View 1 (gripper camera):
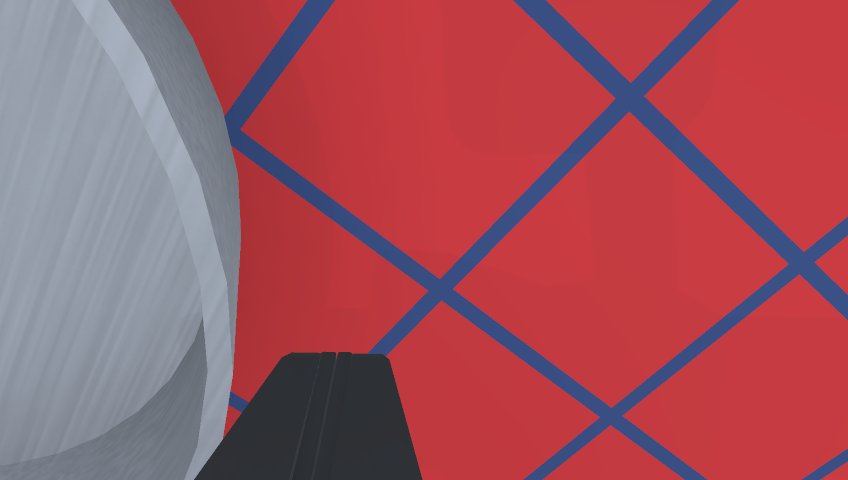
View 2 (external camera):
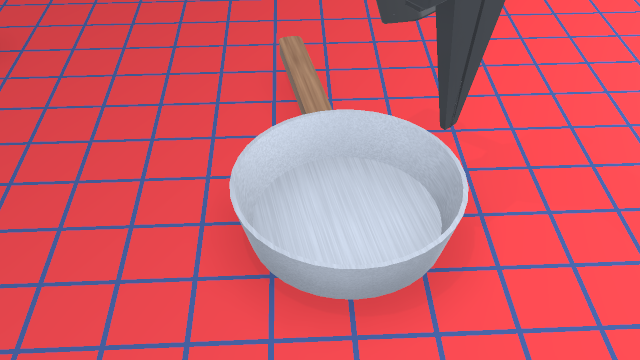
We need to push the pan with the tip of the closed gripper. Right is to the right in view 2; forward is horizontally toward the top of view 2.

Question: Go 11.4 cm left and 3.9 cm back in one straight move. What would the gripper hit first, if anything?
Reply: Nothing
